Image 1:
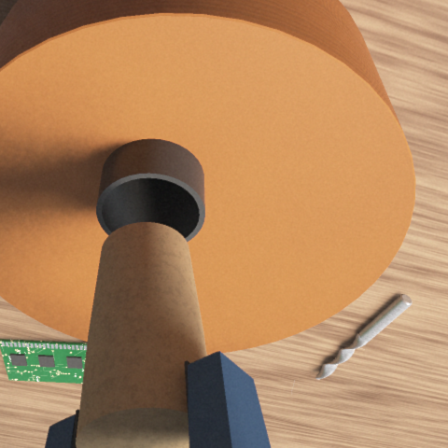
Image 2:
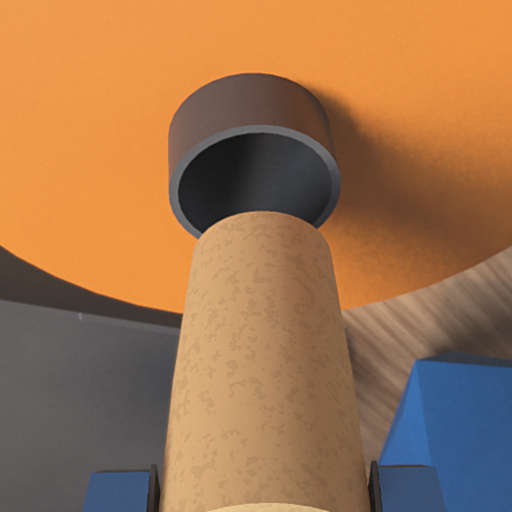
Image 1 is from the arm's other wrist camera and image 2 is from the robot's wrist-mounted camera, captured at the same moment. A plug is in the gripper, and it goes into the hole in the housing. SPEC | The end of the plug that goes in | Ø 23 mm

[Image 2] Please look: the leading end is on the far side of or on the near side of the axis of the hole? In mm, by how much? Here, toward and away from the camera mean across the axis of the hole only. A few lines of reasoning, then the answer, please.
Image 2: leading end at (261, 261), hole at (255, 192)
Image 1: leading end at (145, 254), hole at (150, 214)
Let g be the gap along the axis, d the offset away from image 2's camera, and s the offset to the right in image 2
s ≈ -0.1 mm
In image 2 it looks 10.1 mm out along the axis: 0.68 g + 0.73 d = 10.1
In image 1 it looks 9.1 mm out along the axis: 0.71 g - 0.51 d + 0.49 s = 9.1
Solving: g = 13.7 mm, d = 1.1 mm
Answer: 1.1 mm to the far side

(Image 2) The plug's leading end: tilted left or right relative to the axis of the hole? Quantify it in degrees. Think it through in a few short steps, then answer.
Leading end at (261, 261)
30 mm back along its center line: (263, 442)
If it were straight, that would be at (281, 442)
The difference has a component of 17.0 px left
At about 8.26 px/mm, that's 17.0 / 8.26 = 2.1 mm
Its tail end leans asin(2.1 / 30) = 4° that way, so its leading end points right
Answer: 4° right
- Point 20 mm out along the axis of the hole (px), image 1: (146, 278)
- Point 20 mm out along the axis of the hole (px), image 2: (265, 289)
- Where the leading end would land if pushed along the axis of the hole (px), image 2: (255, 197)
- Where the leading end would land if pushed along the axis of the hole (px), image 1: (148, 212)
